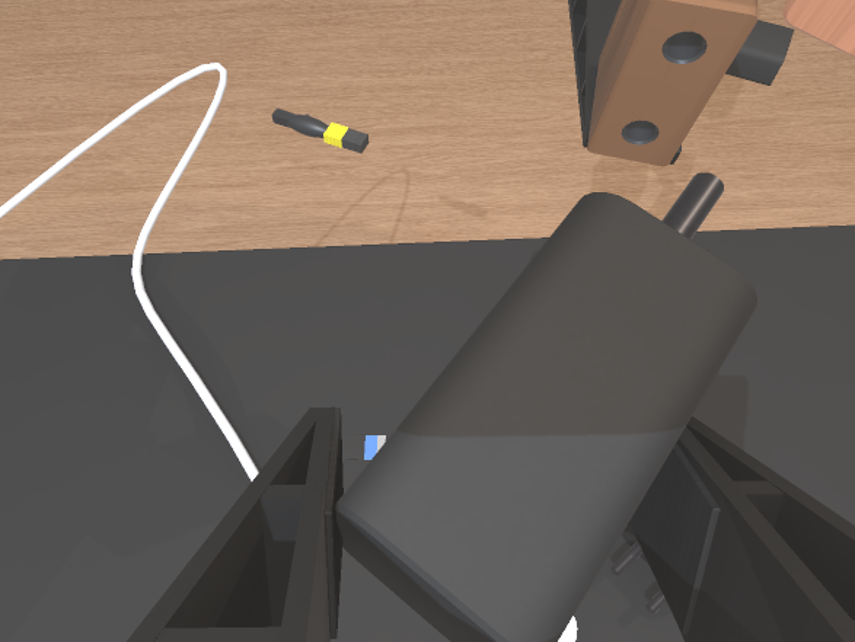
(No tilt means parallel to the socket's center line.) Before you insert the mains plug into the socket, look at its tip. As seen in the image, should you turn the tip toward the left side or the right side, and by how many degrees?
The left side, 23 degrees
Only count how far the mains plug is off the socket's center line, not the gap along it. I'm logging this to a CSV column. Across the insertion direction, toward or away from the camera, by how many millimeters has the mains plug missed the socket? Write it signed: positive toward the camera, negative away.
-3.9
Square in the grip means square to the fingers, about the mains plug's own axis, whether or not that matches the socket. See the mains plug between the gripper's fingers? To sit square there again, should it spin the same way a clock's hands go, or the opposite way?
It should spin the opposite way to a clock's hands, by 4°.
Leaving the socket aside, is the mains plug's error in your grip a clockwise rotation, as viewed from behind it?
Yes
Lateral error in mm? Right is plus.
3.7 mm
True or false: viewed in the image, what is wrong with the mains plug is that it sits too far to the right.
True
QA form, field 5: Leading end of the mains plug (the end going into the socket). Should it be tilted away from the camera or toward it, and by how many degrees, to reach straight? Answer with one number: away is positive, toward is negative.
-9°
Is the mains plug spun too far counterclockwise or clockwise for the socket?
Clockwise
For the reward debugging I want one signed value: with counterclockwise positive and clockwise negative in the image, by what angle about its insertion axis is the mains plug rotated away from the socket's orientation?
-4°
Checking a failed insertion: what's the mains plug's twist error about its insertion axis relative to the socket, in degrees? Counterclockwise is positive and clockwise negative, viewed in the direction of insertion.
-4°
